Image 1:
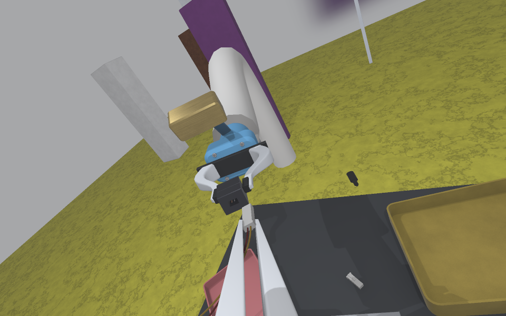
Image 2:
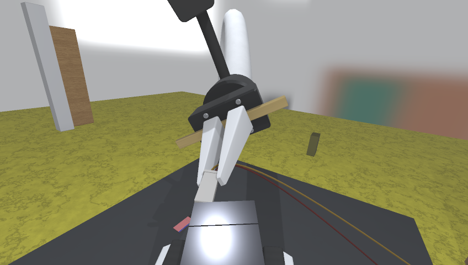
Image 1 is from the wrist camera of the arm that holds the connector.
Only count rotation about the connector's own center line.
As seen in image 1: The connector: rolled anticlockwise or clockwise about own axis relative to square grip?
Anticlockwise
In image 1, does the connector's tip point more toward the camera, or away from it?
Away
